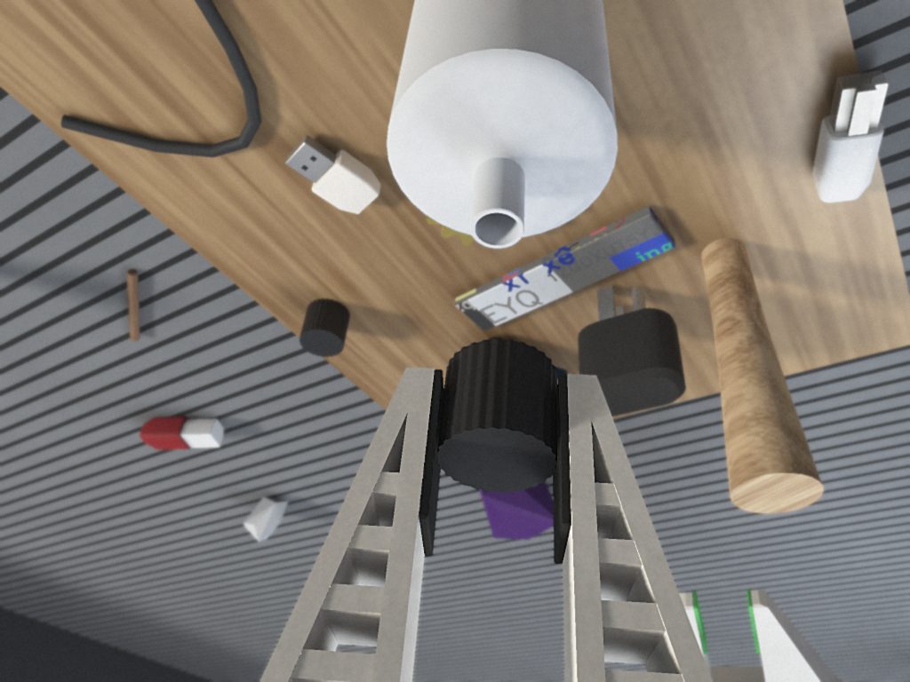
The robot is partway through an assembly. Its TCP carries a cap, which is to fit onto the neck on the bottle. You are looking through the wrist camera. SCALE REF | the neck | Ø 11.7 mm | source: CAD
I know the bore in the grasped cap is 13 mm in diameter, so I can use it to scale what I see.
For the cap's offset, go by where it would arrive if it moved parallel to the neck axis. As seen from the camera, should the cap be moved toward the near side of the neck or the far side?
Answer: far
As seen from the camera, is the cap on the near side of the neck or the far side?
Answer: near
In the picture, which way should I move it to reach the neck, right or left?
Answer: left
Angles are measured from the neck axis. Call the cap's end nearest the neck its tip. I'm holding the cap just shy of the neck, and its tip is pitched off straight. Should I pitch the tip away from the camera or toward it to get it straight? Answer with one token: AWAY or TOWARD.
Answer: TOWARD
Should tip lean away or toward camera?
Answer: toward
